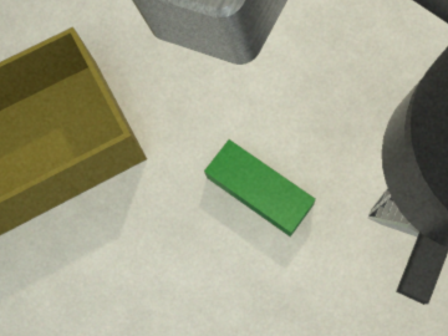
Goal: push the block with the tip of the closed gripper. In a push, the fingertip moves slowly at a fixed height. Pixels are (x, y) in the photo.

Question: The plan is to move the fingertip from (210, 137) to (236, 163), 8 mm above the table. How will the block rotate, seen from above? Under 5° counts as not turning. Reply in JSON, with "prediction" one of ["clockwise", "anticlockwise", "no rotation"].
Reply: {"prediction": "no rotation"}
